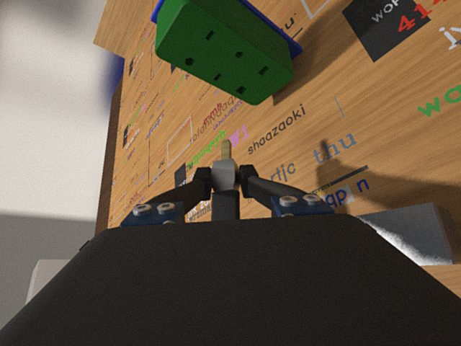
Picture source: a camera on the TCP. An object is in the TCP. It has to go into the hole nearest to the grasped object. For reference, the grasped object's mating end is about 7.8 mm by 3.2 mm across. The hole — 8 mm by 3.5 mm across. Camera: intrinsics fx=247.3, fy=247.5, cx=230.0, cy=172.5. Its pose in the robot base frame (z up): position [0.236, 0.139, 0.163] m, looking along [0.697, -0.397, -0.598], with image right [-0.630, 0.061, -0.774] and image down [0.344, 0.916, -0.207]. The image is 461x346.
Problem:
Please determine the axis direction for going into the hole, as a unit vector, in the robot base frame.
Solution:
[0.00, -1.00, 0.00]
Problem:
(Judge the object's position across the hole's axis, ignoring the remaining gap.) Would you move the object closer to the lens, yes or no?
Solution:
No
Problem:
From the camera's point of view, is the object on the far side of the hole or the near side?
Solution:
The near side
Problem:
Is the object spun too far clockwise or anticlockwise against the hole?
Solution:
clockwise
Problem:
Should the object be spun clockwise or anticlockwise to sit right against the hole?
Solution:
anticlockwise
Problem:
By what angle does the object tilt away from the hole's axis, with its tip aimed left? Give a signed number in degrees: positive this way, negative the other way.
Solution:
-3
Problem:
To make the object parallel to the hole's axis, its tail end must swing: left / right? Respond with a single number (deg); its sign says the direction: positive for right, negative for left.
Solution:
+3
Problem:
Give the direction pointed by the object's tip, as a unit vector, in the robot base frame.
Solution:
[-0.05, -1.00, -0.03]
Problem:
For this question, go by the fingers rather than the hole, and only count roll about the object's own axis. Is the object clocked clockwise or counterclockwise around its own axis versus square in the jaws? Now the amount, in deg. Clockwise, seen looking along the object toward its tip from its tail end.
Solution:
Hard to tell from this view: probably between 1° counterclockwise and 34° counterclockwise. A closer look or another angle would help.
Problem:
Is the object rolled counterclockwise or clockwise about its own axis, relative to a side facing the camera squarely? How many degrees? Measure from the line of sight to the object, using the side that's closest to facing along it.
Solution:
Can't tell exactly from this view: probably between 0° and 33° counterclockwise. I'd look again from closer, or from another side.
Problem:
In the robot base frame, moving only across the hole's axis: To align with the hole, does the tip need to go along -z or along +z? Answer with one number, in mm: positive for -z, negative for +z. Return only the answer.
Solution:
-1.5
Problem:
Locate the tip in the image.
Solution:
[225, 140]
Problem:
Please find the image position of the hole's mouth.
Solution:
[217, 77]
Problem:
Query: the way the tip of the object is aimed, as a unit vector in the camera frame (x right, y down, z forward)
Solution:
[0.00, -0.93, 0.38]
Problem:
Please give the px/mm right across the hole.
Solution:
1.2
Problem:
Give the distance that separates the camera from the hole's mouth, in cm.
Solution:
21.4 cm
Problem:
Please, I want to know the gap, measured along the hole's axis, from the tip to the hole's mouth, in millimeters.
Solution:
60.0 mm
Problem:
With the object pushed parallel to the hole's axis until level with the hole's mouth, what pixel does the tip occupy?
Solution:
[221, 75]
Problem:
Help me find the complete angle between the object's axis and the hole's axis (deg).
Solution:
3°
